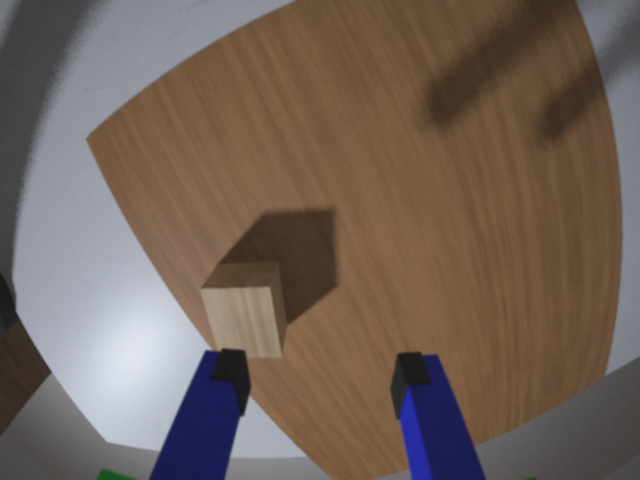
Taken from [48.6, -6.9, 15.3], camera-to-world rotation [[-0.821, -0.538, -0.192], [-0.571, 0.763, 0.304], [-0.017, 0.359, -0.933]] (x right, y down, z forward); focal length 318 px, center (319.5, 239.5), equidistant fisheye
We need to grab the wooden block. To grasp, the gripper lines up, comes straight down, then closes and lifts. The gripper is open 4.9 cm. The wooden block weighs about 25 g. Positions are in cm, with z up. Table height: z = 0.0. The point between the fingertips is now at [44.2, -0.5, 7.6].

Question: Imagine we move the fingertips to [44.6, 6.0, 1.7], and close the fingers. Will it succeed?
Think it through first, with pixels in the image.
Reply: Open fingertips: [213, 358] and [294, 364]
Their height above the table: 1.7 cm
Way in: clear.
Between the pads: nothing. They close 0.4 cm to the side of it.
Answer: No.

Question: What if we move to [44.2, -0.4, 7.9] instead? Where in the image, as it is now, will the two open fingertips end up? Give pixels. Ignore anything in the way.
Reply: [246, 377] and [393, 380]

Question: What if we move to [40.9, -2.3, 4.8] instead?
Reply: [354, 332] and [463, 328]
